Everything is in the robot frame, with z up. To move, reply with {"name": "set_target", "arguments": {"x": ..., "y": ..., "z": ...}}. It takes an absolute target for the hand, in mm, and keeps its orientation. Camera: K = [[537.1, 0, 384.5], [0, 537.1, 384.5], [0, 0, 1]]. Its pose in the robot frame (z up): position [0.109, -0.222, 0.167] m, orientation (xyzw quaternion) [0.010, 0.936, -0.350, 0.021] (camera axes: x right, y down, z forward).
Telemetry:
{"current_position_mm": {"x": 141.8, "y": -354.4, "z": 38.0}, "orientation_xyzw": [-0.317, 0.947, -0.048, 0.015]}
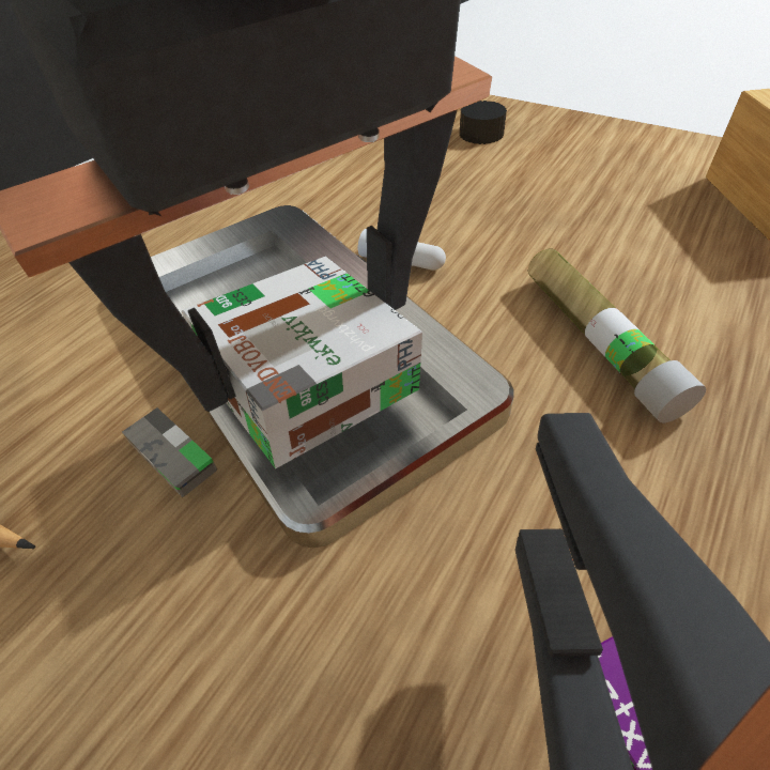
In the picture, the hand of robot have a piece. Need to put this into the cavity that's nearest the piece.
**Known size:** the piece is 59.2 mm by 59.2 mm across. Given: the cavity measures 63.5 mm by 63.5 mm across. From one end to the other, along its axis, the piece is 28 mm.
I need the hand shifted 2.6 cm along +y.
{"name": "set_target", "arguments": {"x": 141.8, "y": -328.4, "z": 38.0}}
